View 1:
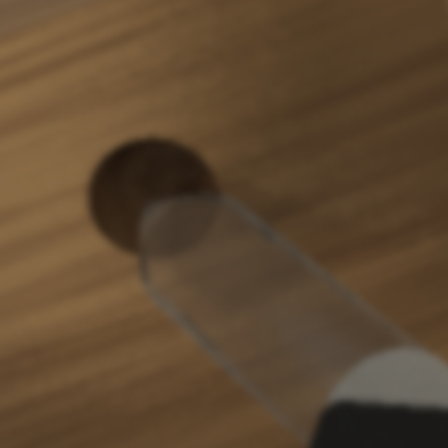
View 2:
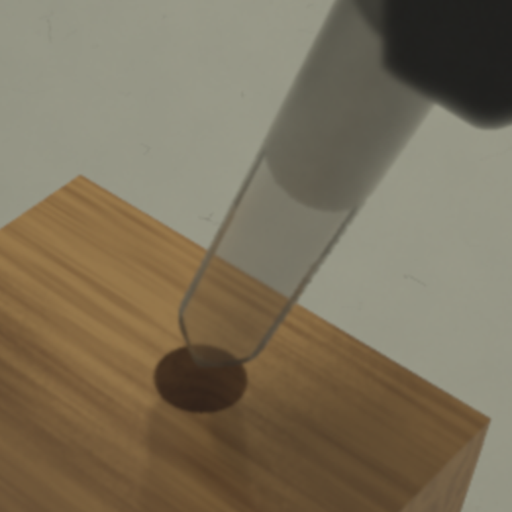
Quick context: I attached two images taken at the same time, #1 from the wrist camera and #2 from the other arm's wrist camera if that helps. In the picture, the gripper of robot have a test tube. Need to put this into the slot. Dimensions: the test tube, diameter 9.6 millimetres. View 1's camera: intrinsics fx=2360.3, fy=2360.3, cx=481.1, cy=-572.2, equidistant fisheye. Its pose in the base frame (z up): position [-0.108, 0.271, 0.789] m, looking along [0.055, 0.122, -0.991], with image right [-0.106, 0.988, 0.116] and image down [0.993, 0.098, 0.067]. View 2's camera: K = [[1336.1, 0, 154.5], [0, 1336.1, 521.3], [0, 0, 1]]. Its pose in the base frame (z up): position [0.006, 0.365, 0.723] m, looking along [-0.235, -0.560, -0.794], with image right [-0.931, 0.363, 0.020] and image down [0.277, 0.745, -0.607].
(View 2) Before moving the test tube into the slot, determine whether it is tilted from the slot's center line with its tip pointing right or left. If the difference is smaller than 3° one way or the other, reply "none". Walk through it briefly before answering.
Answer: Tip at (203, 356)
30 mm back along its center line: (289, 213)
If it were straight, that would be at (220, 118)
The difference has a component of 74.8 px right
At about 11.51 px/mm, that's 74.8 / 11.51 = 6.5 mm
Its back end leans asin(6.5 / 30) = 13° that way, so its tip points left
Final answer: left

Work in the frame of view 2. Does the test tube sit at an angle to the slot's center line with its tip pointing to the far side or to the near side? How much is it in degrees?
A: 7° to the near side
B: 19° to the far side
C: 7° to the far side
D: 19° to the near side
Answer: B
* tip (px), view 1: (156, 215)
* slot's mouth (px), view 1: (153, 198)
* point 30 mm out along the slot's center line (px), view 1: (146, 371)
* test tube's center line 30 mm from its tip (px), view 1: (328, 367)
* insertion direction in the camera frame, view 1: [-0.12, -0.07, 0.99]
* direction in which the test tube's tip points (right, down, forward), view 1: [-0.49, -0.04, 0.87]
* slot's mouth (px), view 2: (200, 378)
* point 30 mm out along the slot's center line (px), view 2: (216, 149)
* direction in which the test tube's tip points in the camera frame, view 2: [-0.21, 0.29, 0.93]
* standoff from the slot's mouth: 3.5 mm
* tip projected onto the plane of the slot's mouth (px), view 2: (201, 379)
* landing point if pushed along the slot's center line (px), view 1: (157, 198)
